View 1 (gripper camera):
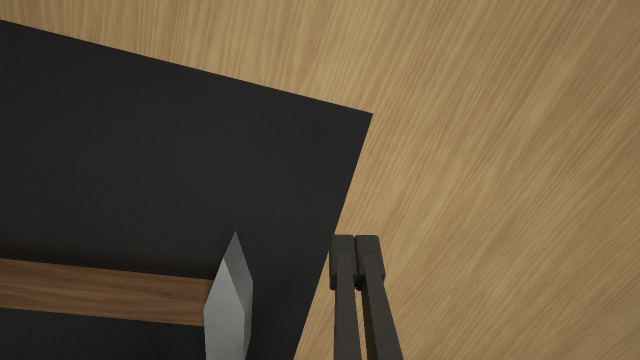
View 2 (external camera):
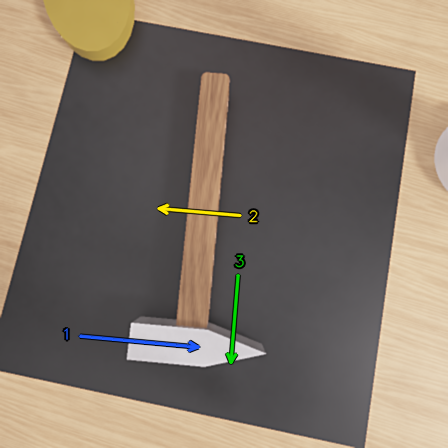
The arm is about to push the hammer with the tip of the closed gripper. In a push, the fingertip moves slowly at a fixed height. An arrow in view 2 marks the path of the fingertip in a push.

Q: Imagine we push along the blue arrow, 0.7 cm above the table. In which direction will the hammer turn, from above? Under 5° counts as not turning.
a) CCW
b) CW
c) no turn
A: a
